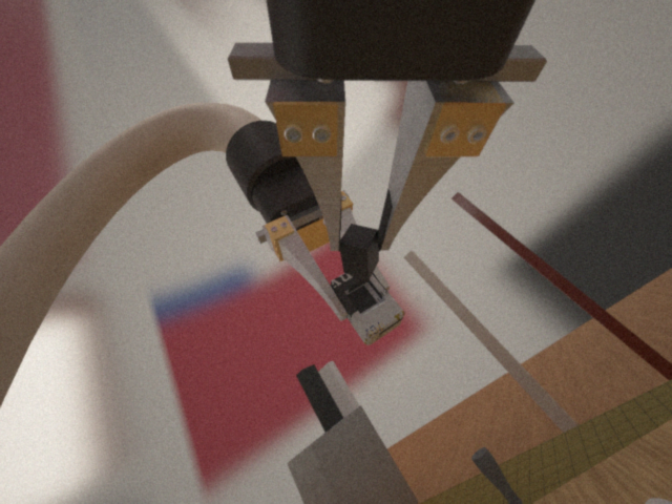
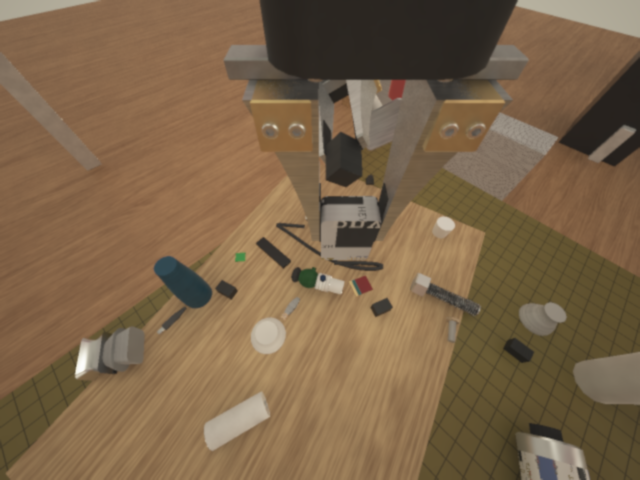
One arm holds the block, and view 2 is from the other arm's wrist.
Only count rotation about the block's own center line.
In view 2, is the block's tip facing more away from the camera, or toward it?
toward
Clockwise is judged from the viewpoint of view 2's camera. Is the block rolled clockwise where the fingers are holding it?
no
